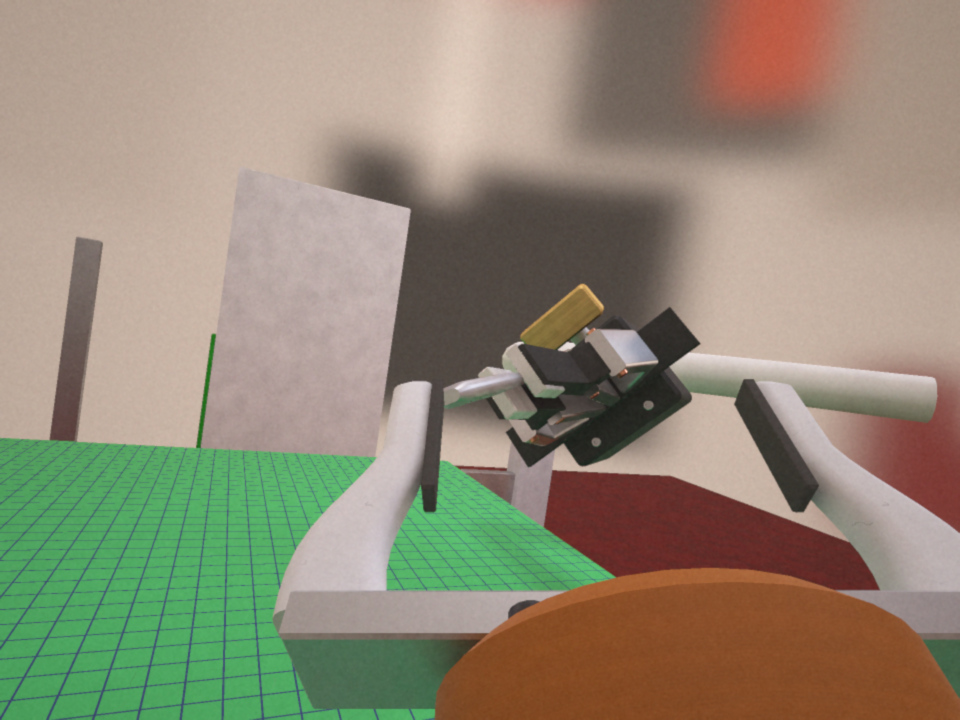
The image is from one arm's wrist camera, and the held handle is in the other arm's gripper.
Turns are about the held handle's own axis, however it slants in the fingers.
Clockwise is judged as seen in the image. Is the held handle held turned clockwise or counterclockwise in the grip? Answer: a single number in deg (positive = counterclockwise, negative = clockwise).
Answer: -16
